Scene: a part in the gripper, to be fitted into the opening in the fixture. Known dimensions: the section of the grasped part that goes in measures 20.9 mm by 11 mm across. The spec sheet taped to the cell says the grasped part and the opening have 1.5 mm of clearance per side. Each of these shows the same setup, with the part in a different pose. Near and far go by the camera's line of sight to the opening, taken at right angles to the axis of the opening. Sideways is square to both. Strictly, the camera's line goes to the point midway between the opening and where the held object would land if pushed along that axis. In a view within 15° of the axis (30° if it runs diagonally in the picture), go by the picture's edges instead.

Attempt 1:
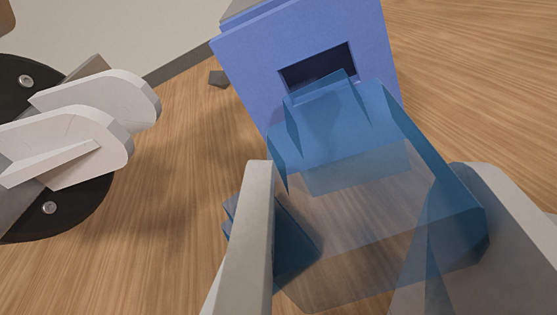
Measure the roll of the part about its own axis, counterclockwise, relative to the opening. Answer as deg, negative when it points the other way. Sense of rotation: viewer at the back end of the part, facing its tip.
+3
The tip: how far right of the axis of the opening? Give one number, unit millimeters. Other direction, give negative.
-1.2
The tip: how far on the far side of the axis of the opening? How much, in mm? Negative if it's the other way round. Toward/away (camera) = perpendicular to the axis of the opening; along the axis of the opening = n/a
+4.0
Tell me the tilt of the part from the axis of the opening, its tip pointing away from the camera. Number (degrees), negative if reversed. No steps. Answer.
+1
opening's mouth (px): (318, 76)
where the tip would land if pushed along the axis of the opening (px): (316, 88)

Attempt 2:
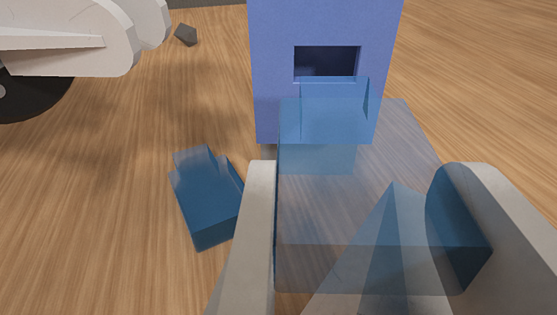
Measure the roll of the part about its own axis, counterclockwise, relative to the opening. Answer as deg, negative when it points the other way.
0
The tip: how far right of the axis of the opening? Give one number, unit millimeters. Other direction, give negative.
0.0
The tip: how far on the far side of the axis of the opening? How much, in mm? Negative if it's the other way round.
0.0
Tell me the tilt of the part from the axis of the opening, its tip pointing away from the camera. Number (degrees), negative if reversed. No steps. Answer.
0
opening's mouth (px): (325, 65)
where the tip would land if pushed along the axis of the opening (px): (325, 65)

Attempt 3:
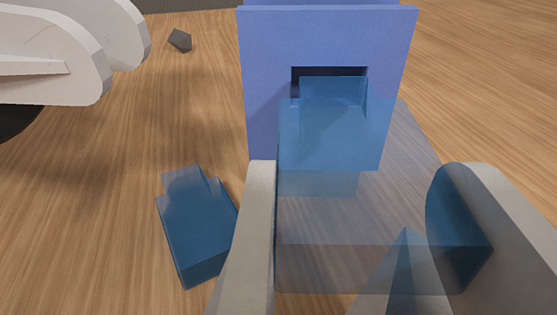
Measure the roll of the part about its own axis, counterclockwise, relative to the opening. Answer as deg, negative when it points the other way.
0
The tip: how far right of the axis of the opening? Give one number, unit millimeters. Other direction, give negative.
+0.9
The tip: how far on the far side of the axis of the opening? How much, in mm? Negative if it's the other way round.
0.0
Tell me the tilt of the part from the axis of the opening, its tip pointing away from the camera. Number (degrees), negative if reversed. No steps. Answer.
0
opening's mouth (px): (327, 87)
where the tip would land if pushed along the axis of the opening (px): (330, 86)

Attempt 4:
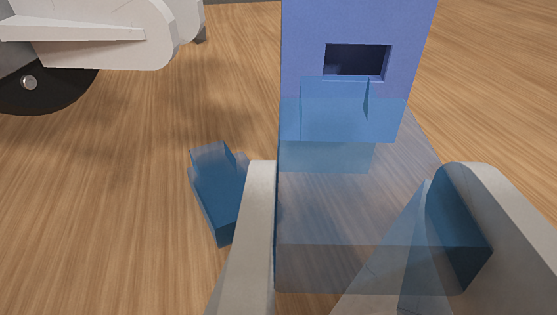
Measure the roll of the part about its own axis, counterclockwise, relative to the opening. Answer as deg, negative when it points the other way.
+1
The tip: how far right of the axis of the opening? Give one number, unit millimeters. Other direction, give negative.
-10.4
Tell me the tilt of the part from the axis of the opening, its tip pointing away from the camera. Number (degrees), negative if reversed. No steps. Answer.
0
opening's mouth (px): (355, 63)
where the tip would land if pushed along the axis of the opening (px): (325, 63)
